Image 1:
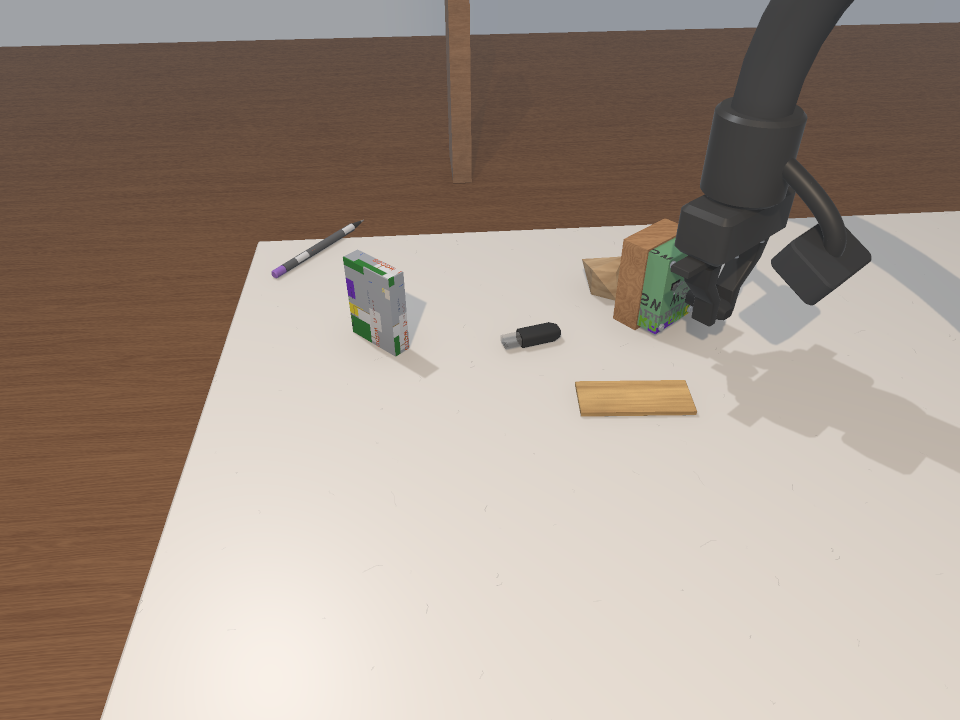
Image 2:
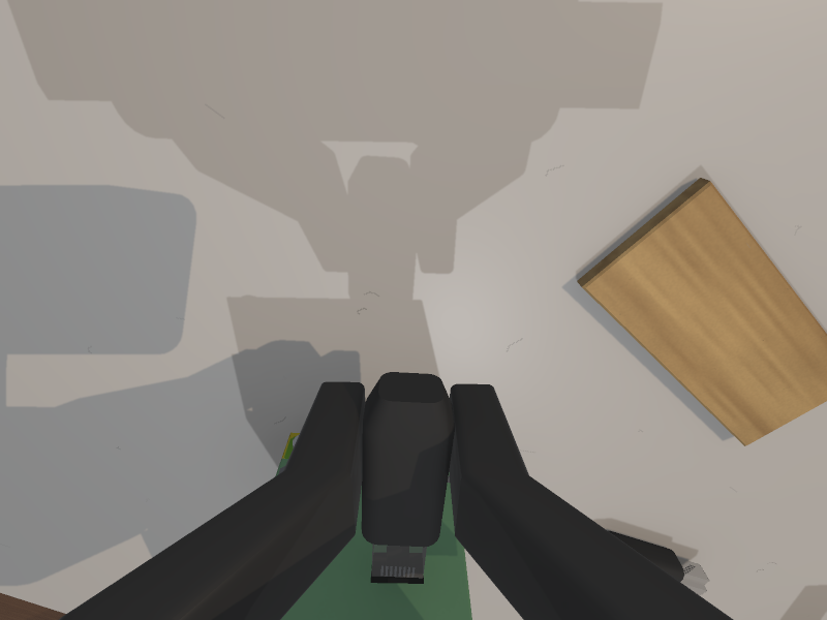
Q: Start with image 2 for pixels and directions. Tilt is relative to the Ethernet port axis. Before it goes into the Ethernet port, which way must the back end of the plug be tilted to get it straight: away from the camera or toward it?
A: The back end must be tilted 2° toward the camera.
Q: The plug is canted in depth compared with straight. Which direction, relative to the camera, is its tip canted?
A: Toward the camera
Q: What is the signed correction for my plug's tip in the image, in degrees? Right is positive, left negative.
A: 3°
